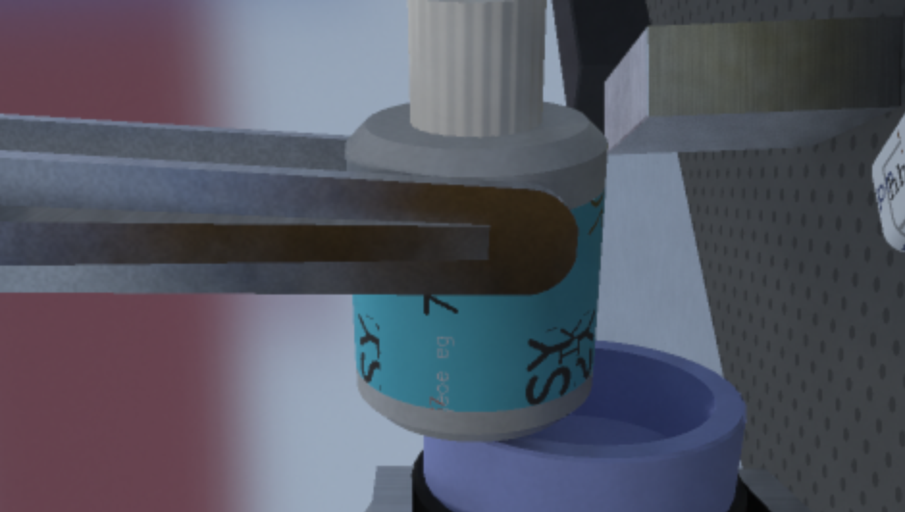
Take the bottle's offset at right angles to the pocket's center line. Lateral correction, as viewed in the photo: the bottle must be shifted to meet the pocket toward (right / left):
Right

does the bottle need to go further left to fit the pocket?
no

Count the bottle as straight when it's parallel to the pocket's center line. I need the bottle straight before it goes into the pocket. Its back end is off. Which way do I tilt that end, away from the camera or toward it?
Away from the camera.

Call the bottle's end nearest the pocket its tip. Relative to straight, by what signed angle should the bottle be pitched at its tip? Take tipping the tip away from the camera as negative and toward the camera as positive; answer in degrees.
+4.2°

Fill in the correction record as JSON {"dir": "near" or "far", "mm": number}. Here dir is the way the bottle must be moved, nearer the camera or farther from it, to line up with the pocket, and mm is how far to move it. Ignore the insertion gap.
{"dir": "far", "mm": 5.2}
